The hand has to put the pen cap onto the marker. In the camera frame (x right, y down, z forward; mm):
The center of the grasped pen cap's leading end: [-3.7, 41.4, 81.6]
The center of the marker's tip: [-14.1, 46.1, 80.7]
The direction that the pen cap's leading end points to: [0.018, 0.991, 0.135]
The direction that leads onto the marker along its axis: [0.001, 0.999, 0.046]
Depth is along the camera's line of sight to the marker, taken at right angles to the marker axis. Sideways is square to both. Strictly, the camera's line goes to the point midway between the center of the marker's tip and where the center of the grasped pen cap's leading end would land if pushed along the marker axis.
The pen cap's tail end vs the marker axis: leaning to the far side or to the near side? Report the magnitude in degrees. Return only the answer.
Near side, 5°

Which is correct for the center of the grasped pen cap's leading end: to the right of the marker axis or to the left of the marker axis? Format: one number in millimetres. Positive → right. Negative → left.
10.5

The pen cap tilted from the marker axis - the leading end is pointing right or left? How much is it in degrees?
Right, 2°
